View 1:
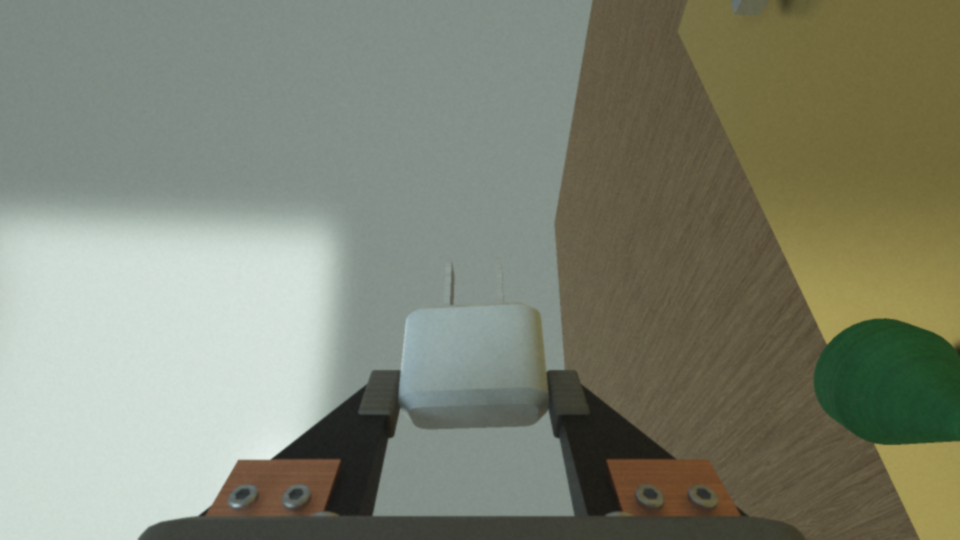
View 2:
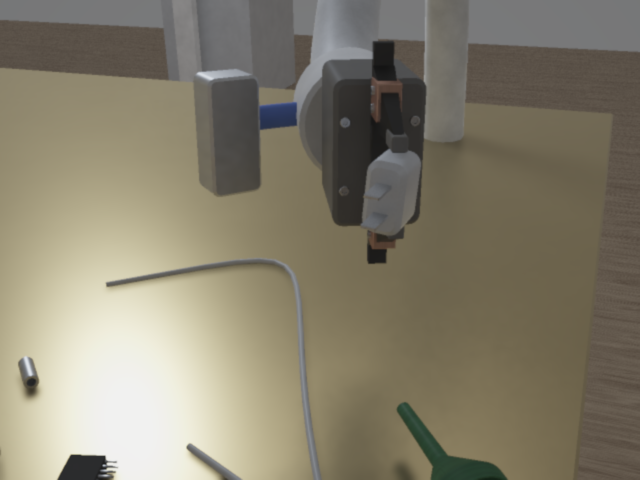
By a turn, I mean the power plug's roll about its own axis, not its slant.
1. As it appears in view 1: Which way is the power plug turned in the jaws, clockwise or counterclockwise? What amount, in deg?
Counterclockwise, 4.8°
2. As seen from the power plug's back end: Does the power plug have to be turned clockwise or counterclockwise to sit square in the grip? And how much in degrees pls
Clockwise, 4.8°
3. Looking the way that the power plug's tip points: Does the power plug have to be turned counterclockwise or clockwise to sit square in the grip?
Clockwise
